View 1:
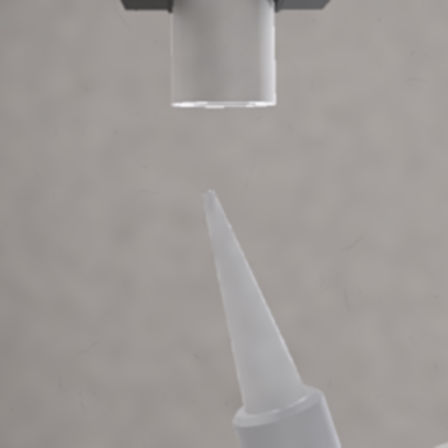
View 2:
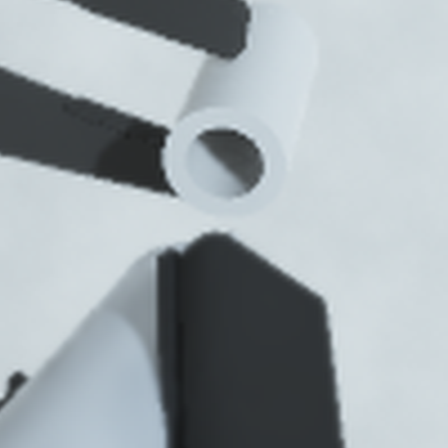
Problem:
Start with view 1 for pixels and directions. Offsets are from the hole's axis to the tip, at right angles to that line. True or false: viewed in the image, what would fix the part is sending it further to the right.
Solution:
True

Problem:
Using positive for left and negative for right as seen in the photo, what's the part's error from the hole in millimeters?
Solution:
+2.8 mm

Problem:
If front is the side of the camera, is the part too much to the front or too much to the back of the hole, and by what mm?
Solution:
Too much to the back, 3.9 mm.

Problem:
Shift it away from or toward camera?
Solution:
Toward

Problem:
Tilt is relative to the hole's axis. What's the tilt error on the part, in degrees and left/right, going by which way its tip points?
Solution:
18° left
